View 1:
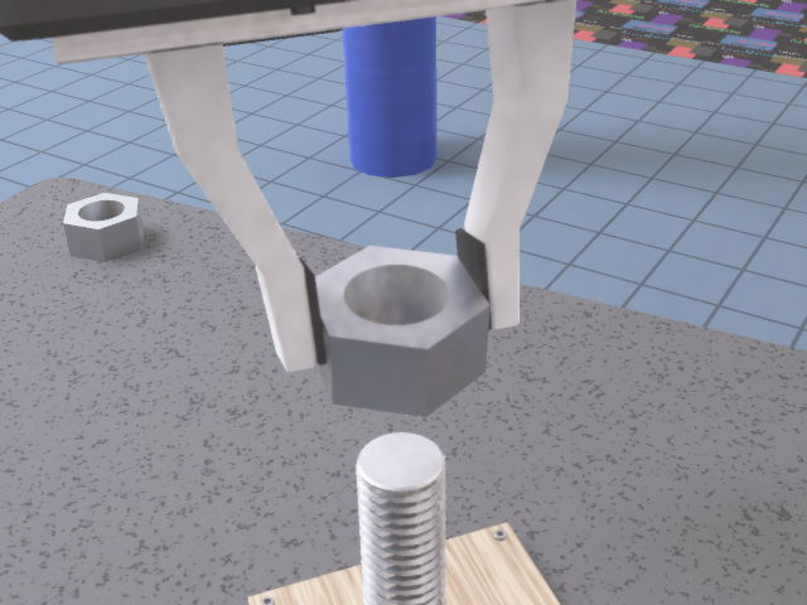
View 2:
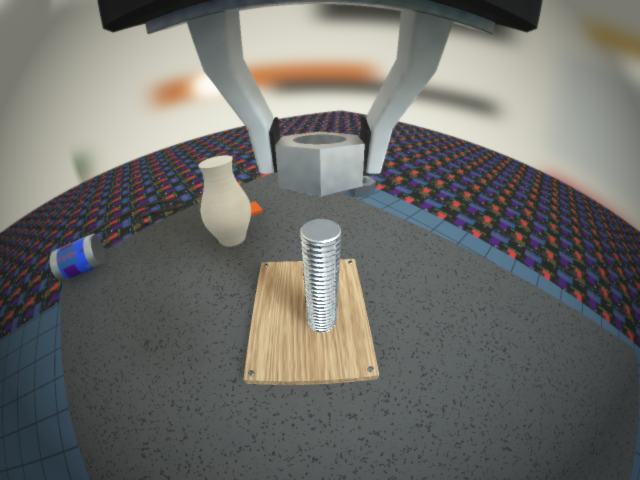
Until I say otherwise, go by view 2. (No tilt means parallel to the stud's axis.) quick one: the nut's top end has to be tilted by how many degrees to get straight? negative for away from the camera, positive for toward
+3°
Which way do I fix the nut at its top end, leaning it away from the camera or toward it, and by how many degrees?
Toward the camera, 3°
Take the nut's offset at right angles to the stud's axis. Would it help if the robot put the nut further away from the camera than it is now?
Yes
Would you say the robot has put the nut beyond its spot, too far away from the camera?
No
